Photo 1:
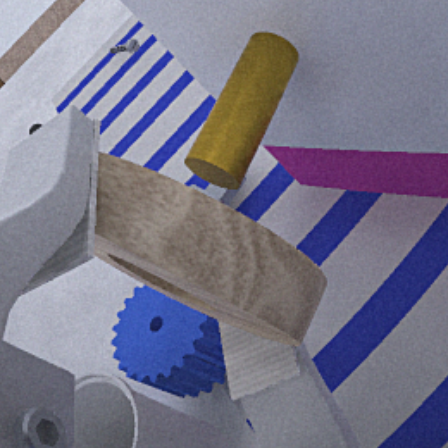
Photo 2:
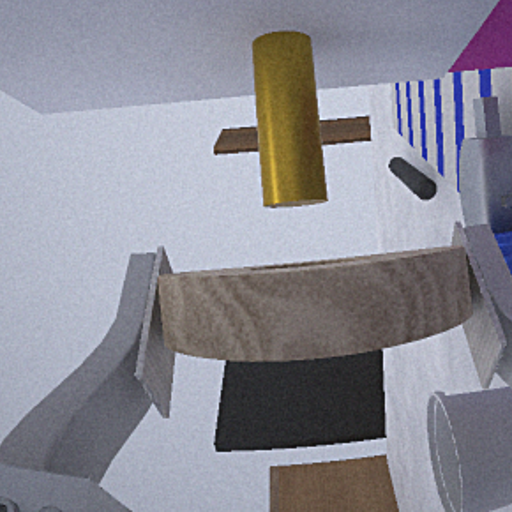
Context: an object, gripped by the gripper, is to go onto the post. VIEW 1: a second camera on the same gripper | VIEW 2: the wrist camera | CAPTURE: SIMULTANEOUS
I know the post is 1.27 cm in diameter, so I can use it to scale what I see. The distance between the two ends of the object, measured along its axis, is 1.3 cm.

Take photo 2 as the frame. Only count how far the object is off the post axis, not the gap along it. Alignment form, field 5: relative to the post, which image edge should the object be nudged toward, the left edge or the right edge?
Left edge

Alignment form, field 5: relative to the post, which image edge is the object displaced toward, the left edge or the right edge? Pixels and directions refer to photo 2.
Right edge
